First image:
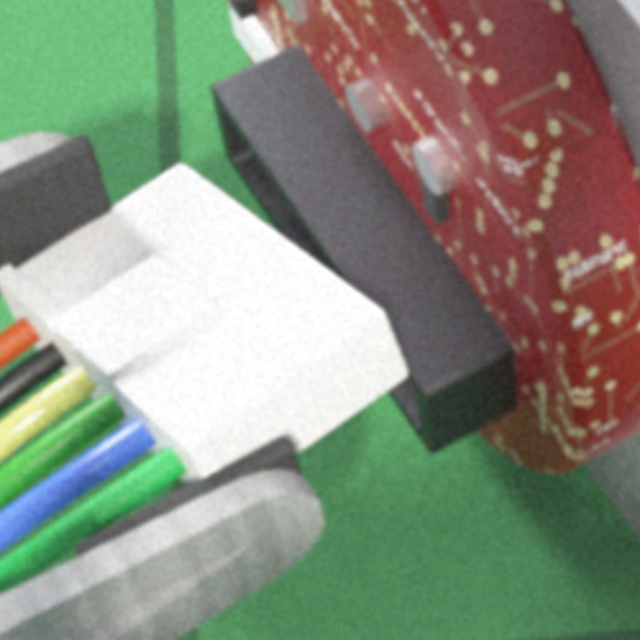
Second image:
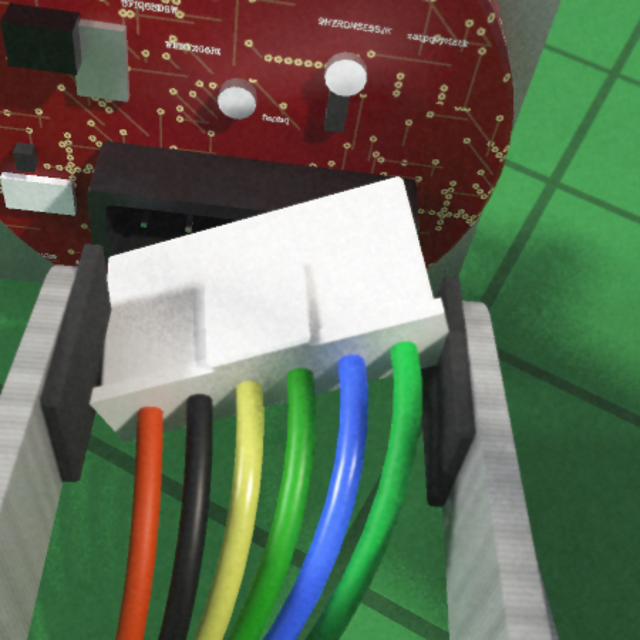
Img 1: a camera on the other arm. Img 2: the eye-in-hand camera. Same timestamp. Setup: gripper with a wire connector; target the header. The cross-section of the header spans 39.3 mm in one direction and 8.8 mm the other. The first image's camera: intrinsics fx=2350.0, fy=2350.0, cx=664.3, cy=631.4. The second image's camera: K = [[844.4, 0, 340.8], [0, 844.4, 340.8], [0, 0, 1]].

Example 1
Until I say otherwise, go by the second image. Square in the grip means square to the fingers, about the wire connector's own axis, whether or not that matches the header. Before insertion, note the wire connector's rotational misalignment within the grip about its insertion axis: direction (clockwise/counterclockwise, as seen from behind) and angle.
Counterclockwise, 21°
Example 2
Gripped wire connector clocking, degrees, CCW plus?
+21°
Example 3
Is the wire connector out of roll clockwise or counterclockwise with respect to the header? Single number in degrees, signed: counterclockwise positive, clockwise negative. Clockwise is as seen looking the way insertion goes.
23
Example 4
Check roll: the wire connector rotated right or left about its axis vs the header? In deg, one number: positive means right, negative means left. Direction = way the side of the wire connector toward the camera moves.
-23
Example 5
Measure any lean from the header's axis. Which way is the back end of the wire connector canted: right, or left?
It's canted right.
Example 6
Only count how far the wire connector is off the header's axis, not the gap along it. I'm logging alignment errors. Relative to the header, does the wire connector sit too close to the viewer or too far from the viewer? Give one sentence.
It sits too close to the viewer.
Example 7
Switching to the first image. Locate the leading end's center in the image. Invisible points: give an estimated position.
[291, 264]
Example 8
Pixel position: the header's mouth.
[320, 269]
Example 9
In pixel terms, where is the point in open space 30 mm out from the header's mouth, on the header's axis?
[56, 404]
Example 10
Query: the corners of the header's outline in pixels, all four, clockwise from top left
[221, 108], [415, 389], [420, 432], [232, 159]
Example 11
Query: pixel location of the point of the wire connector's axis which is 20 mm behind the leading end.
[127, 374]
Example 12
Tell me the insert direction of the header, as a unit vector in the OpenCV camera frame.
[0.84, -0.49, 0.25]
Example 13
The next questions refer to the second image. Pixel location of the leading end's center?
[261, 238]
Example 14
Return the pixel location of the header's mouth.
[253, 245]
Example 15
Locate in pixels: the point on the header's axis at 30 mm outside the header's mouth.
[233, 431]
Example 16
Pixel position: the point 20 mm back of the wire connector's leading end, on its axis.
[272, 361]
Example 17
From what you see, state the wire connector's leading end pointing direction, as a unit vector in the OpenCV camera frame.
[-0.12, -0.78, 0.62]
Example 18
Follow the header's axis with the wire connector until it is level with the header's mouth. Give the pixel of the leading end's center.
[263, 221]
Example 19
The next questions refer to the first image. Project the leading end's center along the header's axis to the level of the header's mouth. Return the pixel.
[320, 250]
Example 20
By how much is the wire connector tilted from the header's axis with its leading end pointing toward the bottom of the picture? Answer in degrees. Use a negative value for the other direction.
-6
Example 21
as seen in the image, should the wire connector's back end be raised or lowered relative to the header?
it should be raised.
